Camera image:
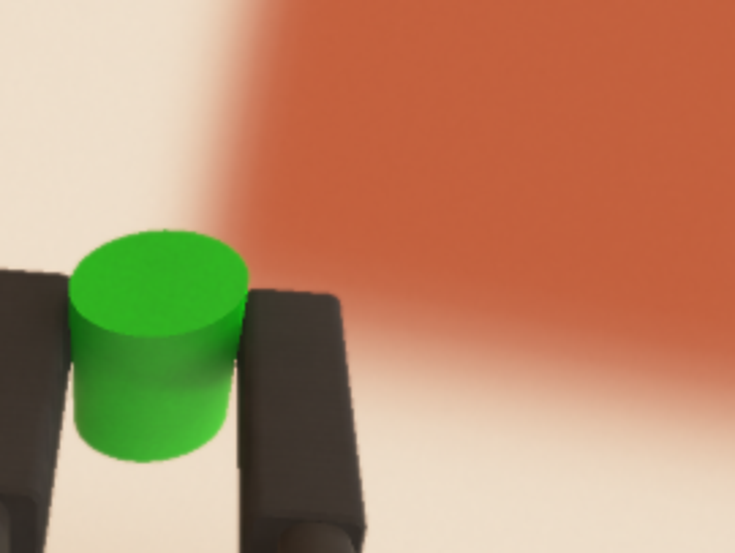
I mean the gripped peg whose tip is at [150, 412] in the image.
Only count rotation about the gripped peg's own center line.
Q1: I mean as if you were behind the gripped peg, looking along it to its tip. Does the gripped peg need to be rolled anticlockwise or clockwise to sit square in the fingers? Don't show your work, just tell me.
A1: Clockwise
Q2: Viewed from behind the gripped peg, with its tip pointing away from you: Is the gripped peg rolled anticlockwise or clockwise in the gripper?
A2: Anticlockwise
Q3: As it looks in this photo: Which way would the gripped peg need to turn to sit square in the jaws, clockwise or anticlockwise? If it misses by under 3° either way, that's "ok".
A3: Clockwise
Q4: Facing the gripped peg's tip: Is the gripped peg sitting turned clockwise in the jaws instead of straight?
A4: Yes
